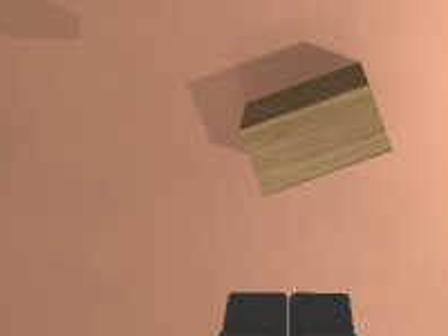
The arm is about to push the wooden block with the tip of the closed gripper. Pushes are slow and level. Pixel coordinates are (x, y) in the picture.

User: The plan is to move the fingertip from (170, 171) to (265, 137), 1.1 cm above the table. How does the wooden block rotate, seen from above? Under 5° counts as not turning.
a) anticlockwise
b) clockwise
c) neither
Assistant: c

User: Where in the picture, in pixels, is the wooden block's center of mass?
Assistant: (314, 125)
